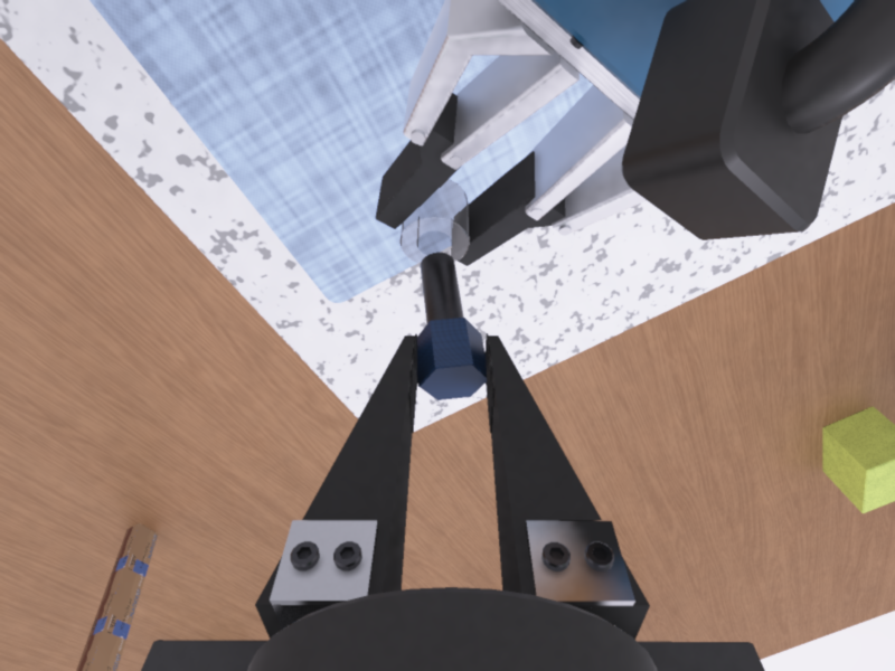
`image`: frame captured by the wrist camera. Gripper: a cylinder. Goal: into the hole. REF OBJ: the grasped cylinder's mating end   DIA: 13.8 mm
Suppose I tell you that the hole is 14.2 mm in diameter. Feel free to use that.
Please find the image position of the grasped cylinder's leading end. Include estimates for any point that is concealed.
[437, 264]
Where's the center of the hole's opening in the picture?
[434, 244]
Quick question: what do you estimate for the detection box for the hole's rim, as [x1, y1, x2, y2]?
[416, 230, 452, 256]
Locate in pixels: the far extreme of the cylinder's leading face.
[437, 277]
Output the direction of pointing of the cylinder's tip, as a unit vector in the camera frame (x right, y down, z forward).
[-0.11, -0.79, 0.60]
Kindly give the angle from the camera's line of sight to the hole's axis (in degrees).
45°
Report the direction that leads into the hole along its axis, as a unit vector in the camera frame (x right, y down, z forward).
[0.00, -0.82, 0.57]
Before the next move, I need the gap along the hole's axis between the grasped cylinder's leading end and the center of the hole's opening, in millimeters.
7.1 mm
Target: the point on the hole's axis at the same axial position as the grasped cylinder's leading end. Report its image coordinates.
[434, 257]
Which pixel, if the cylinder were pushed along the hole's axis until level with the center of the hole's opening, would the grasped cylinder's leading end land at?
[437, 251]
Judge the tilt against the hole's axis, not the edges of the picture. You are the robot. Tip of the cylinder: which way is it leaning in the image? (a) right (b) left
b
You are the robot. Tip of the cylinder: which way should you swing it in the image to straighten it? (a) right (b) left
a
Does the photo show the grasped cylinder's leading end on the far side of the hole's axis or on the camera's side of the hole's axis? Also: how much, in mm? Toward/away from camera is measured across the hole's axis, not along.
Far side, 4.5 mm
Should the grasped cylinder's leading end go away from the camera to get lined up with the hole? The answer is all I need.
No
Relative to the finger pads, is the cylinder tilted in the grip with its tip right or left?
Left
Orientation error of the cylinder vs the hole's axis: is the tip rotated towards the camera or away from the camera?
Away
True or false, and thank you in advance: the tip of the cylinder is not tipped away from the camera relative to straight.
False
